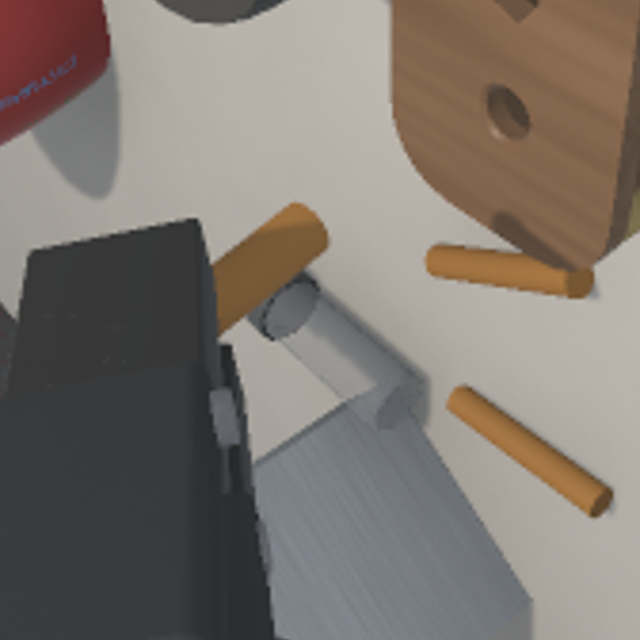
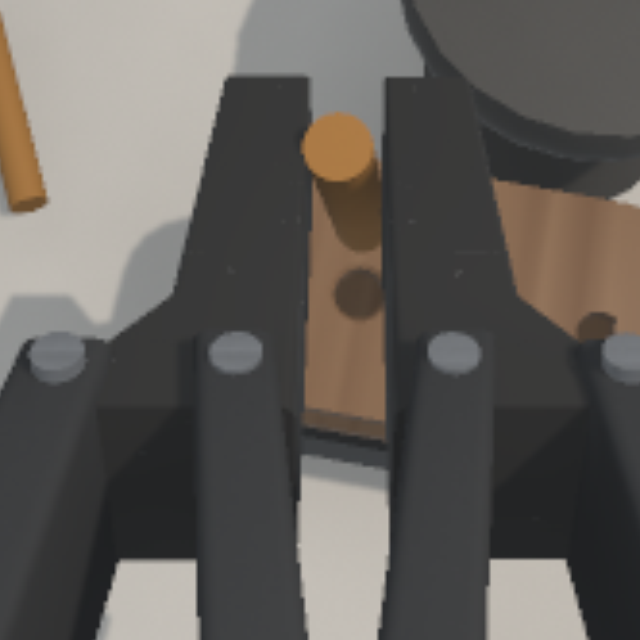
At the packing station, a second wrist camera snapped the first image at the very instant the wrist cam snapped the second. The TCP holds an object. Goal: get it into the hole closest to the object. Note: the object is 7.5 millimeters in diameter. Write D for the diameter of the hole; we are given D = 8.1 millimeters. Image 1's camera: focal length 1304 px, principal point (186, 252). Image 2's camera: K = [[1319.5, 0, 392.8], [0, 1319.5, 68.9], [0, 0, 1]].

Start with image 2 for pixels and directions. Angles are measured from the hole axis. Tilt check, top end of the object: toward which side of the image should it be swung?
Right
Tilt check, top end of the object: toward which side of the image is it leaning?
Left
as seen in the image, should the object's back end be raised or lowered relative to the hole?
it should be raised.
